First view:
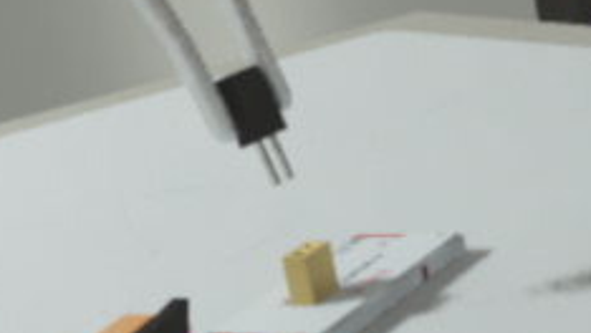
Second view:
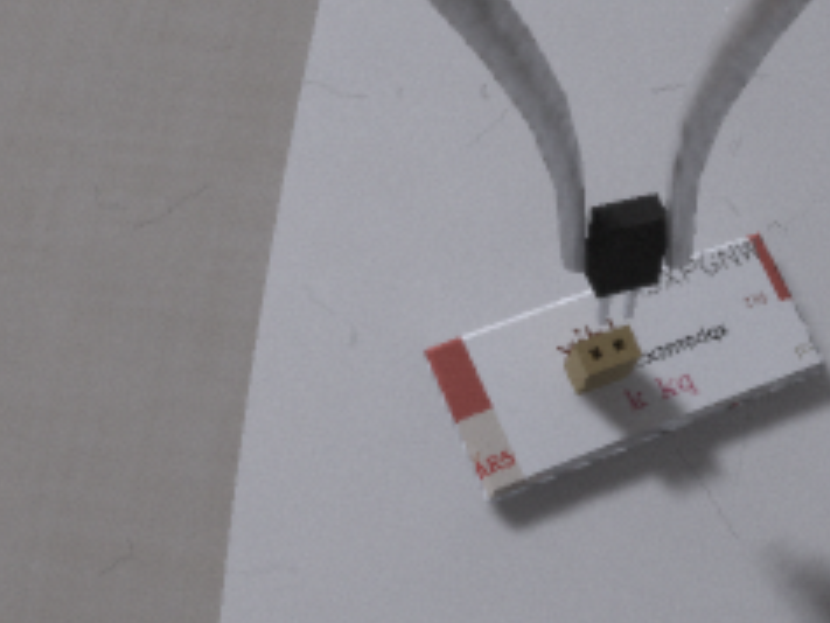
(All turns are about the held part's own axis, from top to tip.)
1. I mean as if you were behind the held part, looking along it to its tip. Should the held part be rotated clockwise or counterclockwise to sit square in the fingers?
Clockwise
